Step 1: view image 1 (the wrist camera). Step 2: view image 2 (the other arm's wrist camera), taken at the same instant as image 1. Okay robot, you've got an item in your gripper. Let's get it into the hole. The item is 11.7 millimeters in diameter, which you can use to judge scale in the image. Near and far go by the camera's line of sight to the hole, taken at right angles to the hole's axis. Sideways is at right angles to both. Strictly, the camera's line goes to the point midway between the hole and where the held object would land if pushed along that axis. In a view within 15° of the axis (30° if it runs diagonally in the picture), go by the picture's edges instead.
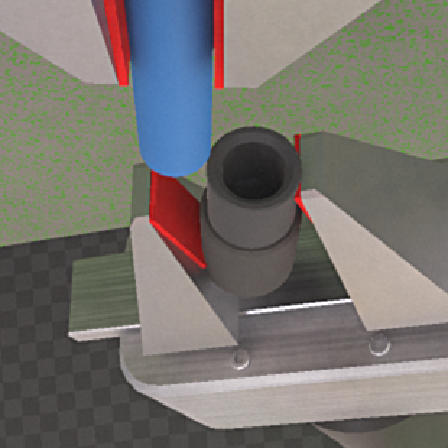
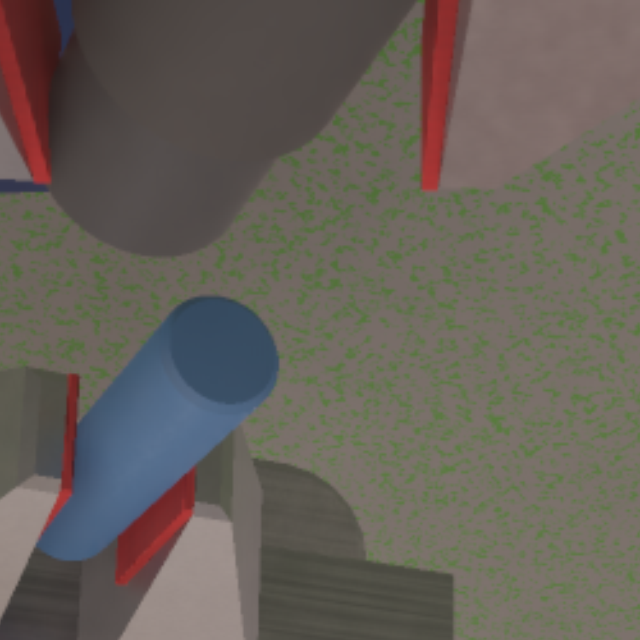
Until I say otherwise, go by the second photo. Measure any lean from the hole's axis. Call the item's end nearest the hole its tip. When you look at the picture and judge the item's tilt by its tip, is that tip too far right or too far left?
The tip is too far right.

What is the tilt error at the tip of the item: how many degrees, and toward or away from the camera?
2° toward the camera

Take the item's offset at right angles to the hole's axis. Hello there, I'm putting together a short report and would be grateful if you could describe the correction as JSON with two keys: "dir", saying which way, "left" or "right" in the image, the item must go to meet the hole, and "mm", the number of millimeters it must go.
{"dir": "left", "mm": 15}

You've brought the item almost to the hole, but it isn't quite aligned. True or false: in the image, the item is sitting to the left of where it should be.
False

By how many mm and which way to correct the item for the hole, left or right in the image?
15 mm left
